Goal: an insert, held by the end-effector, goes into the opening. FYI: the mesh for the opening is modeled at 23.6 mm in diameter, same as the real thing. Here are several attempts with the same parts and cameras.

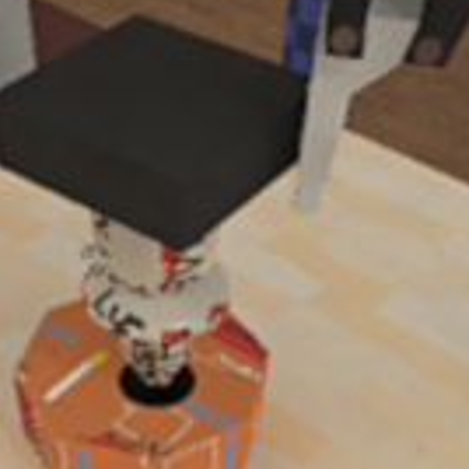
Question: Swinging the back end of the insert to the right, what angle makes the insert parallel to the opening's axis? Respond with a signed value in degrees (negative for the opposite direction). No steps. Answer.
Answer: 0

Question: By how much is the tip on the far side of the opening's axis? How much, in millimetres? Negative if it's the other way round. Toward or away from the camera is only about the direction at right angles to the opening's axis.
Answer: 0.0

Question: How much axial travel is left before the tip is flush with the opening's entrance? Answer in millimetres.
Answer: 2.0 mm

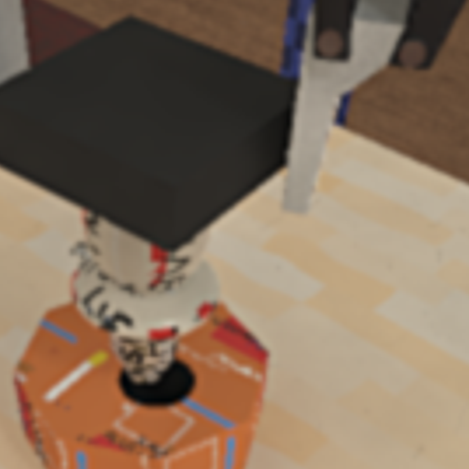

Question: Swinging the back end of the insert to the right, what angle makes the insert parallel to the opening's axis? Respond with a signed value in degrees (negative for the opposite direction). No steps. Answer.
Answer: -1

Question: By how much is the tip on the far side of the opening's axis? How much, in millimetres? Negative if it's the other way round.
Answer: 3.2

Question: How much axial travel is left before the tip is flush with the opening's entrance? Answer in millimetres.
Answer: 0.3 mm

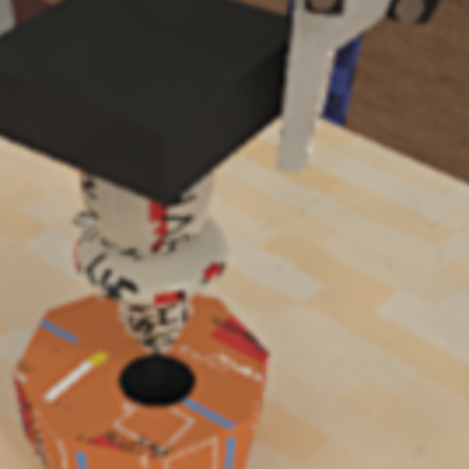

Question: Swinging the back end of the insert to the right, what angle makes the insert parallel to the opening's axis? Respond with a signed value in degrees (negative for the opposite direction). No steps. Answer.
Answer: 3

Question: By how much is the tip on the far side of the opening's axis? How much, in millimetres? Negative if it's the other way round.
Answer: 4.3

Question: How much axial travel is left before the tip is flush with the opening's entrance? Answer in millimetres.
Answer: 10.4 mm

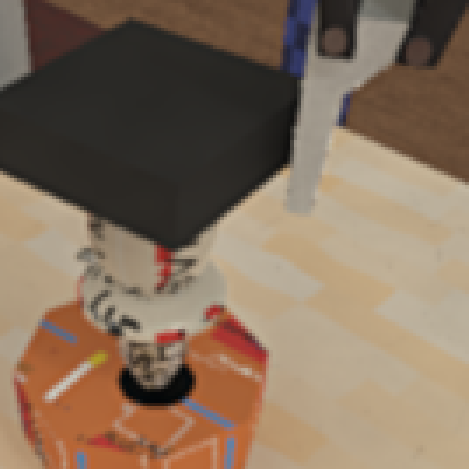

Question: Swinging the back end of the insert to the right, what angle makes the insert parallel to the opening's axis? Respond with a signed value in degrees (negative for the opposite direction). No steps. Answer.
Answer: 0

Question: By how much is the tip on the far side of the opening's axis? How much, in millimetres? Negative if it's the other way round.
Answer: 0.3

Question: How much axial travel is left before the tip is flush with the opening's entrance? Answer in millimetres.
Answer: 0.9 mm

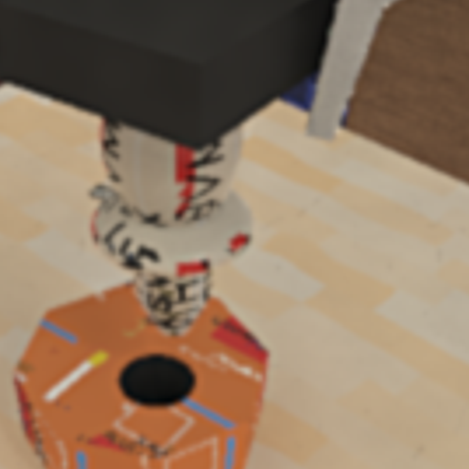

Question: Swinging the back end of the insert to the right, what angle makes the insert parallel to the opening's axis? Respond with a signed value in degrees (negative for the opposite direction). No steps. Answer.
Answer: 2

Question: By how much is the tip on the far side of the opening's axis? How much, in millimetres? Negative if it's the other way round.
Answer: -1.1

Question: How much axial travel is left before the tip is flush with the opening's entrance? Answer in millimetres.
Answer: 21.0 mm

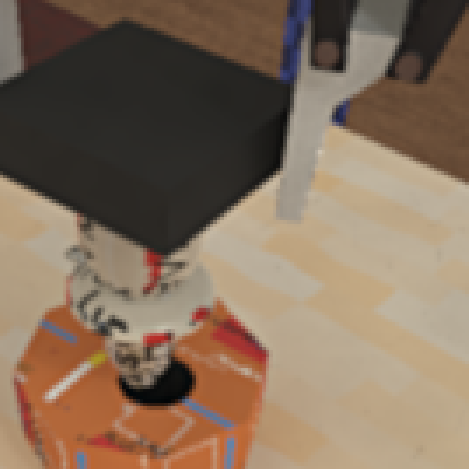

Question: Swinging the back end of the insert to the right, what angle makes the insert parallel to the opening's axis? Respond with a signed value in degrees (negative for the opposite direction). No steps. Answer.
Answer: -1

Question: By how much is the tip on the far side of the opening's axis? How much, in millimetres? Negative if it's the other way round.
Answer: 1.5

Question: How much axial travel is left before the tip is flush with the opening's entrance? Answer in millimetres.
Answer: 0.3 mm

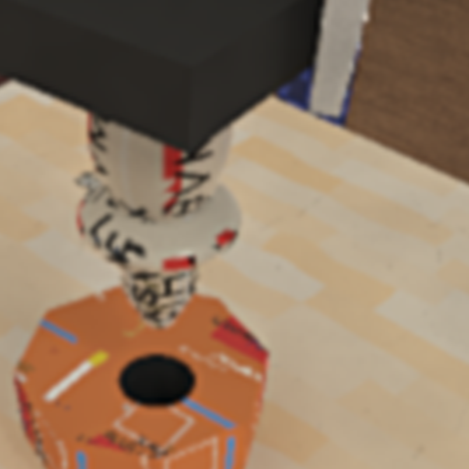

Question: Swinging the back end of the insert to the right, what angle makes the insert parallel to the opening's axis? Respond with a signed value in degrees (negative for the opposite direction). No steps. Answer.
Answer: 0

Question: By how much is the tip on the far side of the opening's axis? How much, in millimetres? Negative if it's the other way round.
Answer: -0.3

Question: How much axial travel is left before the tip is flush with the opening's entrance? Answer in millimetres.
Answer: 23.3 mm

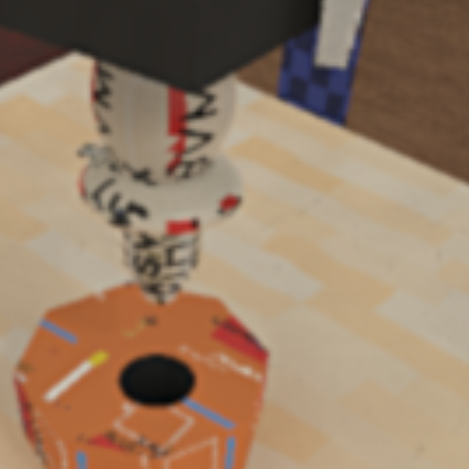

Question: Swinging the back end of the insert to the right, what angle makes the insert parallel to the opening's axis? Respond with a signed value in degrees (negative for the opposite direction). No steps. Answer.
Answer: -1

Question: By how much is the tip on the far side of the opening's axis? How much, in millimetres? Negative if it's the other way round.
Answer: 3.4

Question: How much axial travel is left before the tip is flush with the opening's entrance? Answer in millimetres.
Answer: 28.3 mm
